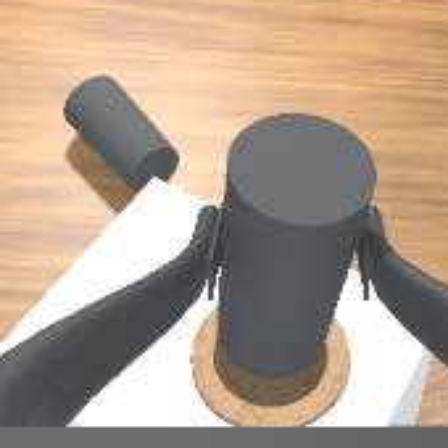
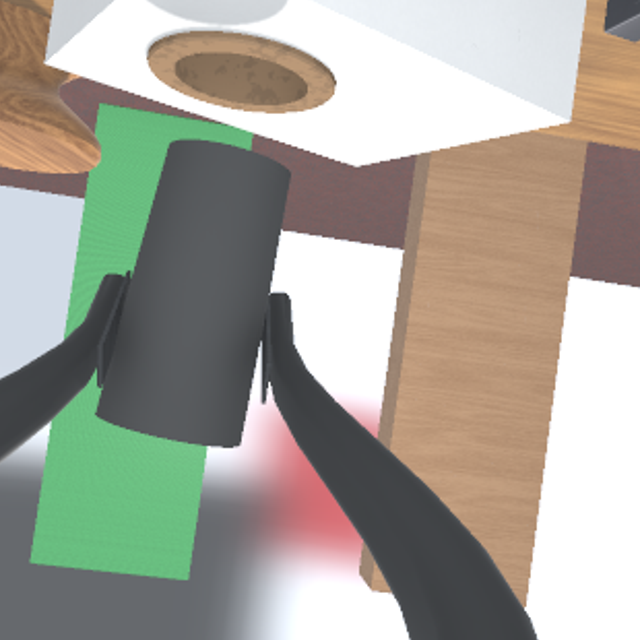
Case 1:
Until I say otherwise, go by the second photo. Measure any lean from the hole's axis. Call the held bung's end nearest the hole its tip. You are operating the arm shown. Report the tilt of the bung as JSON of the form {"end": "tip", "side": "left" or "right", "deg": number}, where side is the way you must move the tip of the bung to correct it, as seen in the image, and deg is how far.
{"end": "tip", "side": "left", "deg": 5}
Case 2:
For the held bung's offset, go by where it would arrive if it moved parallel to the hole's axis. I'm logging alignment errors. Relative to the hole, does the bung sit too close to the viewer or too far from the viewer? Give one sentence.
It sits too close to the viewer.
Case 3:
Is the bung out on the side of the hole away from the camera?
No
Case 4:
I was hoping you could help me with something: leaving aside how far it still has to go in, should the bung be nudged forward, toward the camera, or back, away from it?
back
